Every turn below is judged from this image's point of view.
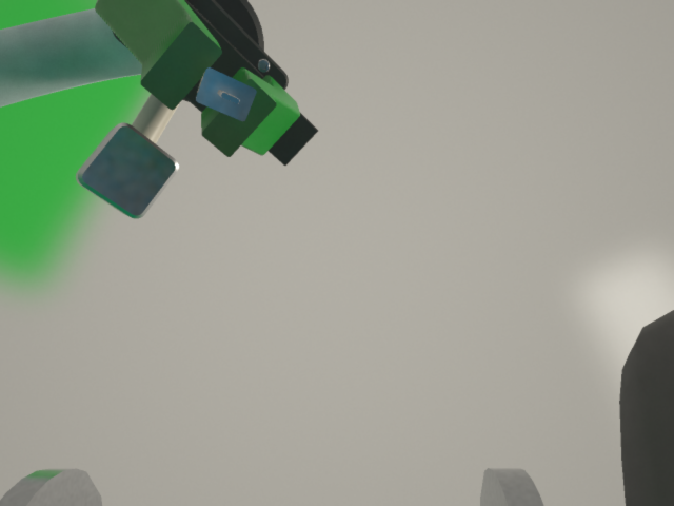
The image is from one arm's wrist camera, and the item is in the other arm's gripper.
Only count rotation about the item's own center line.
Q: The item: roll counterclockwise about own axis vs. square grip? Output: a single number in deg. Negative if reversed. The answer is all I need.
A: 19
